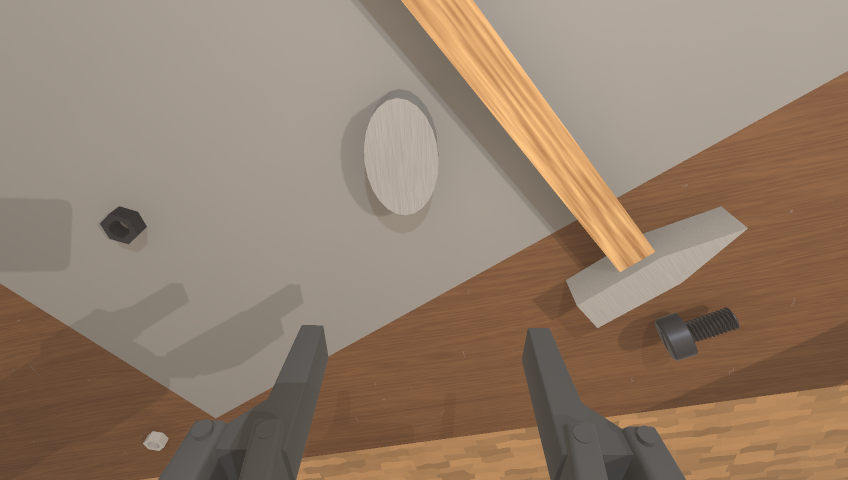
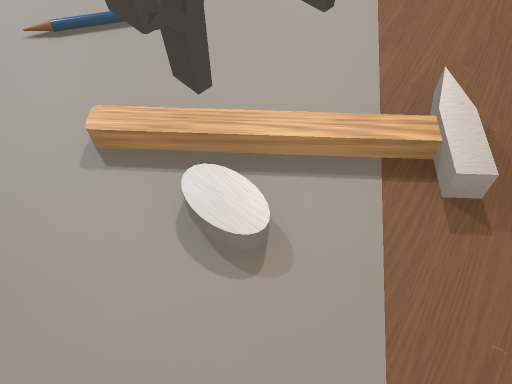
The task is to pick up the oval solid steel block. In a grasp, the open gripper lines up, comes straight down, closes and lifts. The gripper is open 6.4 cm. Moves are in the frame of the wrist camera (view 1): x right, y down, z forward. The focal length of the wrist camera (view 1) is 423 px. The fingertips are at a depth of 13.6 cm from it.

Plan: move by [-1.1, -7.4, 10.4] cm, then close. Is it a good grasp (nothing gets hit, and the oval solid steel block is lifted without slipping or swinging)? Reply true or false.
true

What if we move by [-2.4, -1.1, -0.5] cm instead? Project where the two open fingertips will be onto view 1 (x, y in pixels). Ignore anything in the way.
[244, 311] and [449, 314]

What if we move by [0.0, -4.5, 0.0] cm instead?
[325, 204] and [524, 206]

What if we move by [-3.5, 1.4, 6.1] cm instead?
[282, 339] and [419, 341]

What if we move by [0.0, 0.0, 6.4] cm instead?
[357, 309] and [492, 311]
